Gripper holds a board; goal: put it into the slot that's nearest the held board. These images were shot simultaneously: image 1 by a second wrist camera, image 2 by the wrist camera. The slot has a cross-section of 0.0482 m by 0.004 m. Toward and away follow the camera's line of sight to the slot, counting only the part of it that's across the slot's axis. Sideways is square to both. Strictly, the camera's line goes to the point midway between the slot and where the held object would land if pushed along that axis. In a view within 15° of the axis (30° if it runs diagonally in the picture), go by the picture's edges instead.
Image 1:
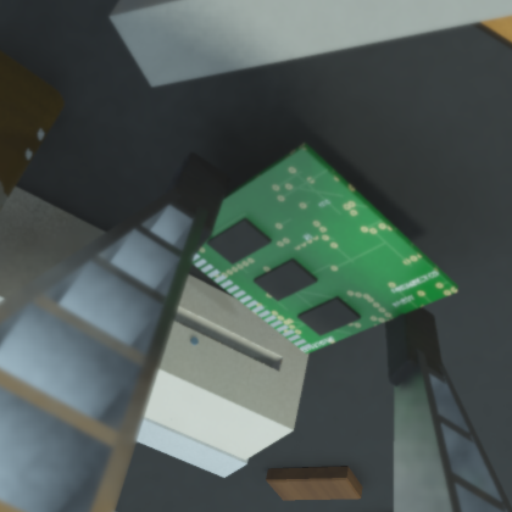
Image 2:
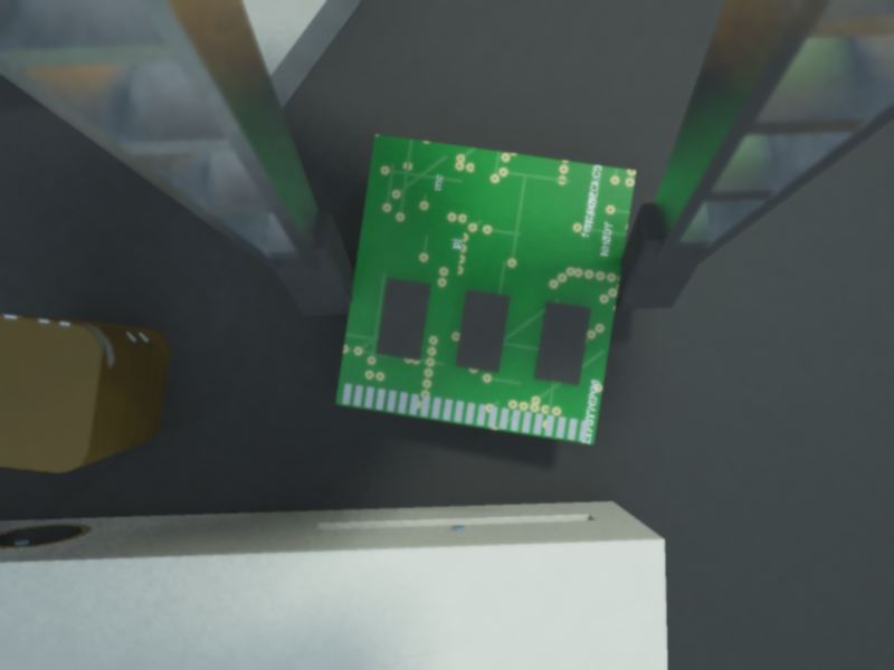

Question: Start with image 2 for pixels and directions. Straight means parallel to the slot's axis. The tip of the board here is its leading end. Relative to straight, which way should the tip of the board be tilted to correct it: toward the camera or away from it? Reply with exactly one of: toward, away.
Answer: toward
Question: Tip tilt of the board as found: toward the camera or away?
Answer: As found, the tip is tilted 2° away from the camera.
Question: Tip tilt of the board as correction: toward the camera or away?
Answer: As correction, the tip should be tilted 2° toward the camera.
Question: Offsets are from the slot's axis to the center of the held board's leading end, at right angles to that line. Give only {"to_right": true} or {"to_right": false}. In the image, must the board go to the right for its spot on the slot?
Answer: {"to_right": false}
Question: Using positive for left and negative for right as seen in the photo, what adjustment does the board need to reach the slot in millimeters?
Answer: +1.6 mm
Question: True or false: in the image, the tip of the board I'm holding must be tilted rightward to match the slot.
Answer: True
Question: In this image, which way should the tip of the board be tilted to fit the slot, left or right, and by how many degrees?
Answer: Right, 10 degrees
